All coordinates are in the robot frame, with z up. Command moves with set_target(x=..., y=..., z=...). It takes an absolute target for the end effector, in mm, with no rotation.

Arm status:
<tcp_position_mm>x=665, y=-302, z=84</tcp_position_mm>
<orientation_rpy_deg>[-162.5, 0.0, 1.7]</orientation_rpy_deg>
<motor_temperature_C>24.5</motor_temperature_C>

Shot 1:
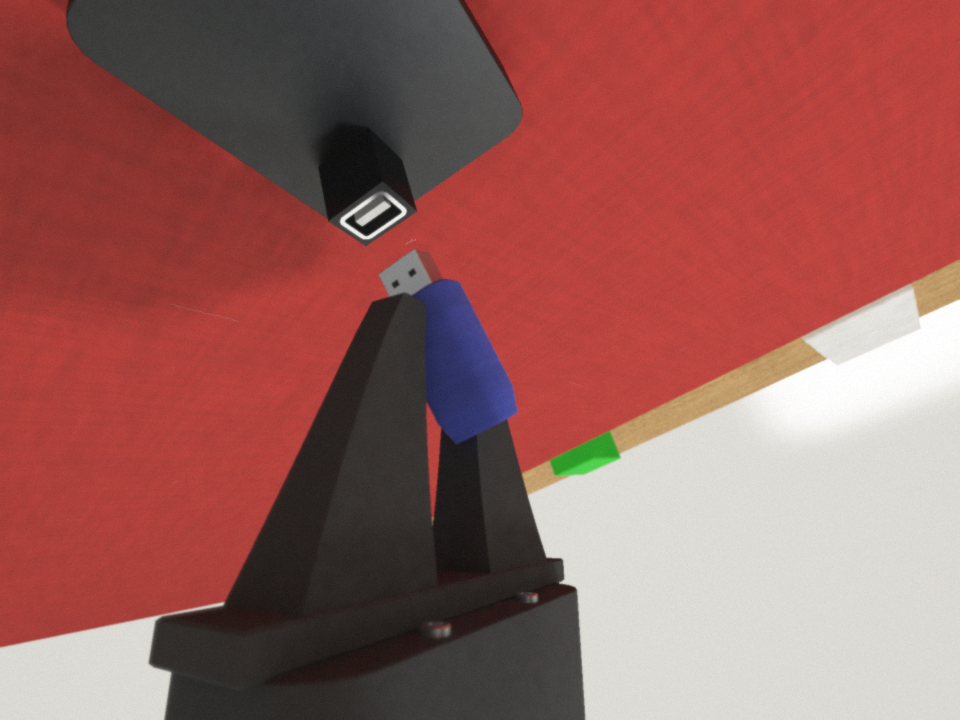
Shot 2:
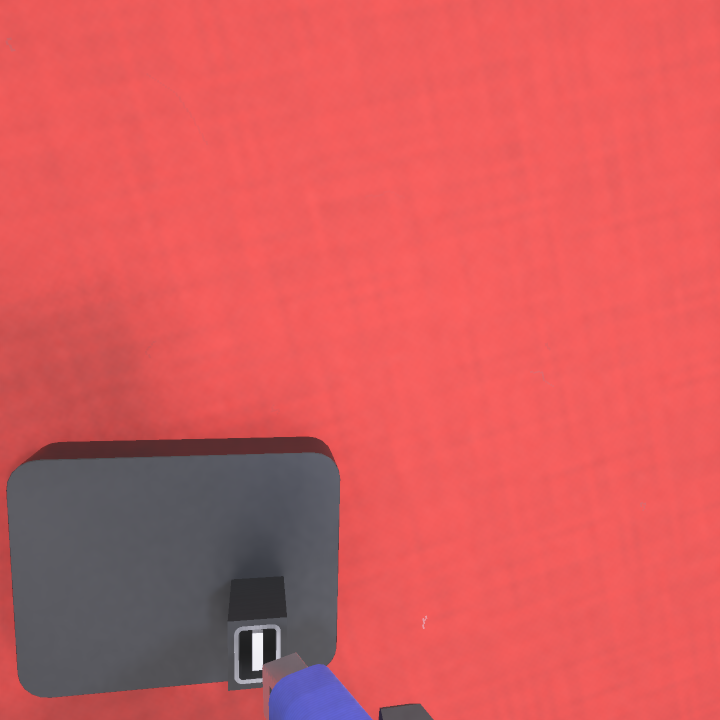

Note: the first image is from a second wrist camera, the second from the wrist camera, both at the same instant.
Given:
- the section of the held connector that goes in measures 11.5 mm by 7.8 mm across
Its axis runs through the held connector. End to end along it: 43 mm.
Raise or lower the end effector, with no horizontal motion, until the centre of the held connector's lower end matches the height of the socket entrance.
set_target(x=665, y=-302, z=71)
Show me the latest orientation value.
[-162.5, 0.0, 1.7]
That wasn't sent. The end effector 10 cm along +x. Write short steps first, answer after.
Now at x=665, y=-302, z=84
Move by x=100, y=0, z=0
x: 665 + 100 = 765
y: -302 + 0 = -302
z: 84 + 0 = 84
Answer: set_target(x=765, y=-302, z=84)
